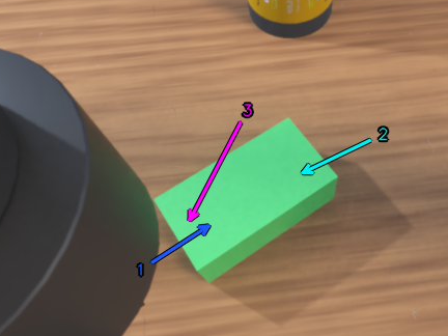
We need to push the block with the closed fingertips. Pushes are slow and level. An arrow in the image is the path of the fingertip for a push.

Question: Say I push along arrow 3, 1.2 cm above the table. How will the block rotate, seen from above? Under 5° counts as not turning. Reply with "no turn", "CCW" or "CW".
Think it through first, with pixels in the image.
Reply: The push goes from [240, 123] to [189, 219].
In the image, it goes mostly down.
The center of mass is at [249, 198].
The push's line passes left of the center of mass.
Pushing down, left of the center of mass, turns it counterclockwise.
Answer: CCW
